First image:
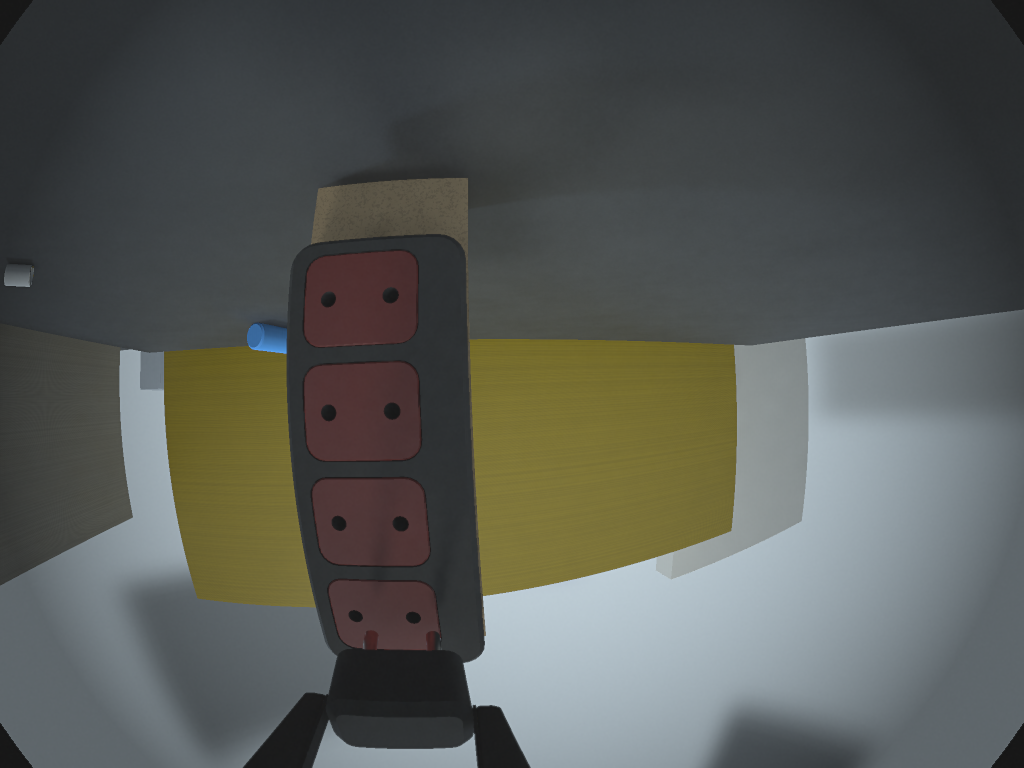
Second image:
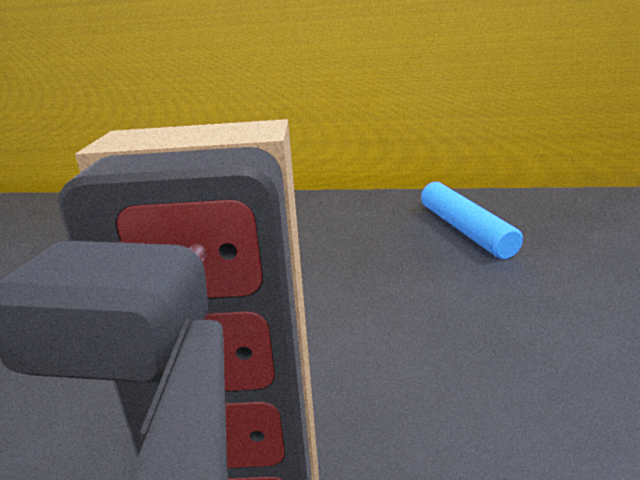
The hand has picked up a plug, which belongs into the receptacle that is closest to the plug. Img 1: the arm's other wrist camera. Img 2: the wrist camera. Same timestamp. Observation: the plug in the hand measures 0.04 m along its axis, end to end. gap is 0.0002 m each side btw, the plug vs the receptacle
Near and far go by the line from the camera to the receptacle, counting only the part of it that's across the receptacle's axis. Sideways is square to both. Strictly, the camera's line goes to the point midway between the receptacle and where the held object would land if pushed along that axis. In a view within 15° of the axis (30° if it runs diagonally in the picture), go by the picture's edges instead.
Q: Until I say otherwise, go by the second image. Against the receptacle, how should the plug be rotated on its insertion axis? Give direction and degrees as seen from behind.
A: Anticlockwise 4°

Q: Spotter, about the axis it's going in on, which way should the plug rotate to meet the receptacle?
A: Counterclockwise

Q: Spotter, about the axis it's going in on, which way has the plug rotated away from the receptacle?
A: Clockwise

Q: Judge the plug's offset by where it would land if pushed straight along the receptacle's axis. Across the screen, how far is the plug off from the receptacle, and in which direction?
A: 7.0 mm to the left

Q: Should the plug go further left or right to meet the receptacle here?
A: right

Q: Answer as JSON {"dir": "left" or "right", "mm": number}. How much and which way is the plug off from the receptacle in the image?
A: {"dir": "left", "mm": 7.0}

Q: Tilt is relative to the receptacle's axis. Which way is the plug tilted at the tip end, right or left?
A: Right

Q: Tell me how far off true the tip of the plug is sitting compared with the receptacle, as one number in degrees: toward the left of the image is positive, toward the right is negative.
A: -6°

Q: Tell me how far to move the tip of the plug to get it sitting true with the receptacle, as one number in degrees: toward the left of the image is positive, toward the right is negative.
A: 6°
